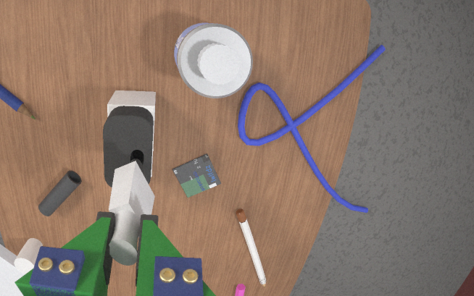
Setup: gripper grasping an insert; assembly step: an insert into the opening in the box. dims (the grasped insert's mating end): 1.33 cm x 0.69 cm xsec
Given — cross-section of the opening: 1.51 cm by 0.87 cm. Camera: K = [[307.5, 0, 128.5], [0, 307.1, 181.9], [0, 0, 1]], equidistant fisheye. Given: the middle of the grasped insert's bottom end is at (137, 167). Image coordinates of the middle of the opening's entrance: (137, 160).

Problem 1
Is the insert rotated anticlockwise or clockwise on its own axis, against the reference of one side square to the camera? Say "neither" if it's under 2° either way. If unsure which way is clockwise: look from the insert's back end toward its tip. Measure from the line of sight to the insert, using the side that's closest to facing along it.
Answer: anticlockwise
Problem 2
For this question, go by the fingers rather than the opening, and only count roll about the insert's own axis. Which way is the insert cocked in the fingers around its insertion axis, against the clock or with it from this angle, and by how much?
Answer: Against the clock, 28°
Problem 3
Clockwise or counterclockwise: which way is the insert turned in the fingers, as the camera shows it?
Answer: counterclockwise
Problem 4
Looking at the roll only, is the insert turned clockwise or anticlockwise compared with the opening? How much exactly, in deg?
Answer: anticlockwise, 28°
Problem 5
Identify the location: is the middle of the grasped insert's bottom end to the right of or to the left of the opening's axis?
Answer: right
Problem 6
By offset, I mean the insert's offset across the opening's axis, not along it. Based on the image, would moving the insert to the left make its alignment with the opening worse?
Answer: No
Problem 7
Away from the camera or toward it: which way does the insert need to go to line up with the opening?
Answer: toward
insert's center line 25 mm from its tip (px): (134, 186)
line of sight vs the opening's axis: 26°
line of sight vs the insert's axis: 28°
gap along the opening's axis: 0.45 cm
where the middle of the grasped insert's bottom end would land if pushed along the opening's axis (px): (138, 163)
